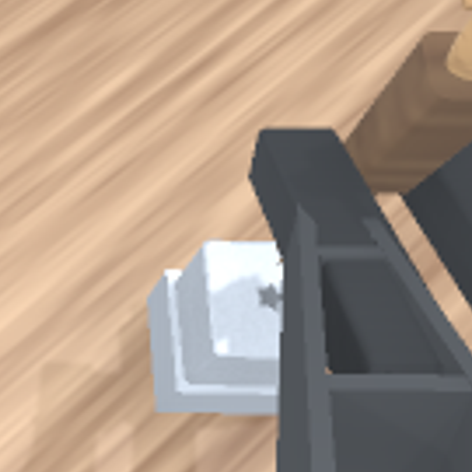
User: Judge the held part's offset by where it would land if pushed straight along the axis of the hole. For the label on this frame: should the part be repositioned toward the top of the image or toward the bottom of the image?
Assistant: Bottom
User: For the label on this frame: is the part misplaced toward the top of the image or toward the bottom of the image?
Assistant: Top
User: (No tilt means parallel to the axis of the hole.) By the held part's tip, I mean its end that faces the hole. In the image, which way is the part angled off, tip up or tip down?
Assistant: Tip up
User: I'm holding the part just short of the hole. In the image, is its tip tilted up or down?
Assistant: Up
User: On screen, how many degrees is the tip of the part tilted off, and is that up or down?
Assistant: 2°, up
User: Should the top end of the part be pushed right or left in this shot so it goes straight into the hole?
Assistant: Right.
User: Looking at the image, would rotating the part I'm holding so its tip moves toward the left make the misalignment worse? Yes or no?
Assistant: No
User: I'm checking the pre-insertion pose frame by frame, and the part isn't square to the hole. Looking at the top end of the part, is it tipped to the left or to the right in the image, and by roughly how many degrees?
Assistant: To the left, about 2°
